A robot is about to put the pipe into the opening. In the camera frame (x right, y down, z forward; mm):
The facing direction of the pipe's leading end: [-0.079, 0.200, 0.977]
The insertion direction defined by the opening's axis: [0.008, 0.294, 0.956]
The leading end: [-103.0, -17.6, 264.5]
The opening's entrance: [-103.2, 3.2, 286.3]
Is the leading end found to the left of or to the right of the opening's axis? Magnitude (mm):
0 mm
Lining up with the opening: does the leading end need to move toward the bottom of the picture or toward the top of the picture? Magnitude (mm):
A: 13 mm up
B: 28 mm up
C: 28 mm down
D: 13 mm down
D
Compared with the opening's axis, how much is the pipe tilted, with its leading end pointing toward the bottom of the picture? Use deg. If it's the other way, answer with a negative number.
-6
